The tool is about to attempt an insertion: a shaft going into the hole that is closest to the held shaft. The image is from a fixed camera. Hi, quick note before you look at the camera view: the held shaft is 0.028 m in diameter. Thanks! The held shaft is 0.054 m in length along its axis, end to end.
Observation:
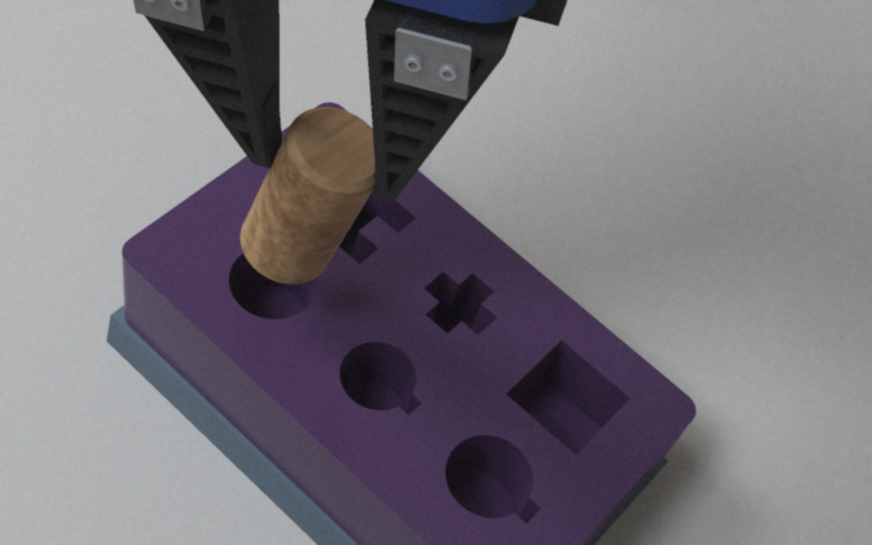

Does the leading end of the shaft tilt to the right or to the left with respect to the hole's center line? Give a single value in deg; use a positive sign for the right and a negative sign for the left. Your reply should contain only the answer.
-11
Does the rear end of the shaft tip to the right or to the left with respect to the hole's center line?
Right
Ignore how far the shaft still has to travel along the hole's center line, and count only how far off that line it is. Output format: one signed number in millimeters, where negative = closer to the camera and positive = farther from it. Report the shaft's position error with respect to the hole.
-3
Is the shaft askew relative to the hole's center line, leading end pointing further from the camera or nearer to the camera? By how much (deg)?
Further, 1 degree
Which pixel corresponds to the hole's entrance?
[273, 281]
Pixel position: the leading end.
[284, 246]
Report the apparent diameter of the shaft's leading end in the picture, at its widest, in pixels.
80 px
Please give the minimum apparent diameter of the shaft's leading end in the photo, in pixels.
64 px
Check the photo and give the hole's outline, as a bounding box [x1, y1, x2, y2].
[228, 244, 317, 319]
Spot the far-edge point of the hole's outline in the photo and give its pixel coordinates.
[278, 244]
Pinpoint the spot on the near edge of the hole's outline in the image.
[268, 318]
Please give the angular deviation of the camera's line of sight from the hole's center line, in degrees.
32 degrees
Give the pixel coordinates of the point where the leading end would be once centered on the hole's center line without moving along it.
[279, 238]
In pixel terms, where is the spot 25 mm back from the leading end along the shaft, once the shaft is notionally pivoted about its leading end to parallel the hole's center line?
[290, 198]
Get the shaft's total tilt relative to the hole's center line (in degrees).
11 degrees
